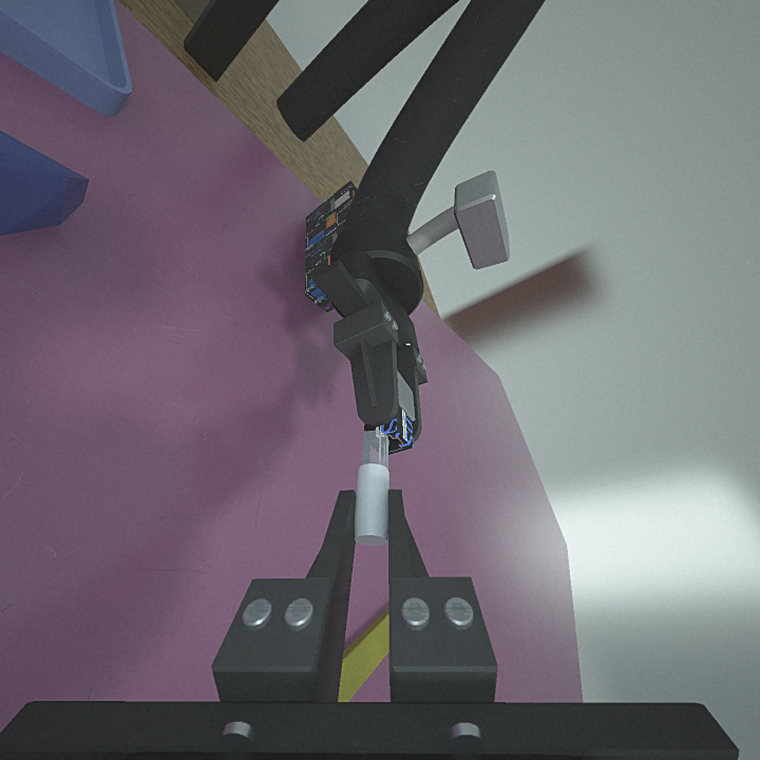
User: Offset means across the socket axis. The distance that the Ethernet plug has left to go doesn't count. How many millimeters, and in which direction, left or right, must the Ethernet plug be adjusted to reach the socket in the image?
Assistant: 6 mm, right

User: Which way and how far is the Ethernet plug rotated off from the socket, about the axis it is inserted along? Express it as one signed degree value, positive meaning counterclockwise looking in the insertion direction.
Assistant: -17°

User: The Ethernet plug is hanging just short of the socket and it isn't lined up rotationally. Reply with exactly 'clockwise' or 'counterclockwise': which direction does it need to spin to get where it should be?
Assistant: counterclockwise

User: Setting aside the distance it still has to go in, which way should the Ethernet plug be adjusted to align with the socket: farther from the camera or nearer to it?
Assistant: Farther

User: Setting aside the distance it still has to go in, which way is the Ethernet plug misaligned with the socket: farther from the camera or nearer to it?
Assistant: Nearer

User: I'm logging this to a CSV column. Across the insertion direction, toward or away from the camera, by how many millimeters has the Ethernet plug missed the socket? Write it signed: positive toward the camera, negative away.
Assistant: 12

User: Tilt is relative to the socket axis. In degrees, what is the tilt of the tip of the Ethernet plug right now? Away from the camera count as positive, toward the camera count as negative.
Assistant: -2°
